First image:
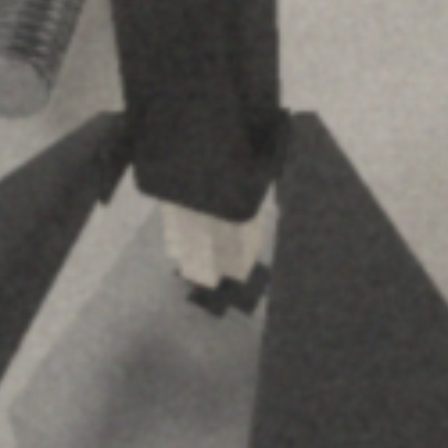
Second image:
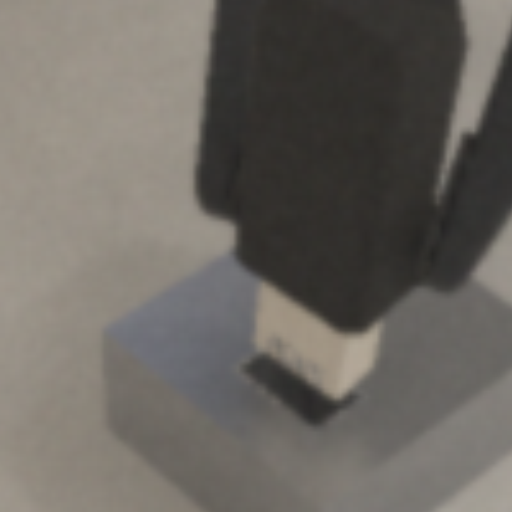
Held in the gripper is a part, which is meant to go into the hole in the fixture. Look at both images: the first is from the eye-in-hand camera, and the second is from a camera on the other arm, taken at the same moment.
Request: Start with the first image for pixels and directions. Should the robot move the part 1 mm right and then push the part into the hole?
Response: Not yet. Swing the part's back end 3° right and 6° to the near side, pivoting on its lower end. Twist it 7° clockwise, as seen from its back end. Then make that move, and guide it straight in.
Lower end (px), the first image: (216, 248)
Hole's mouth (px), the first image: (226, 272)
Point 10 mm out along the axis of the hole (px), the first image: (226, 231)
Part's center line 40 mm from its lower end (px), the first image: (197, 25)
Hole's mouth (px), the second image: (299, 382)
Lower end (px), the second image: (313, 355)
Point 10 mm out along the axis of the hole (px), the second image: (304, 319)
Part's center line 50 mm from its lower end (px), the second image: (363, 19)
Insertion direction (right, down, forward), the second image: [-0.02, 0.61, 0.79]
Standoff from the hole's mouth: 5 mm
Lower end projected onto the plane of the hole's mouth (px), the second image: (310, 388)
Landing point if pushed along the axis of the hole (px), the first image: (216, 270)
